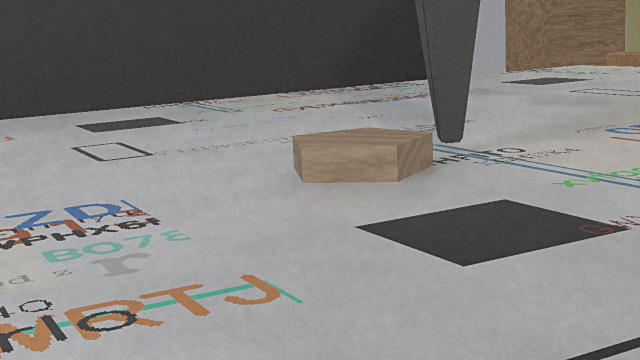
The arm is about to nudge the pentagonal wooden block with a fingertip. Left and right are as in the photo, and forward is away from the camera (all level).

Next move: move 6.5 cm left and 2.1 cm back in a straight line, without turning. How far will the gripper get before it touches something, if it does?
About 2.2 cm
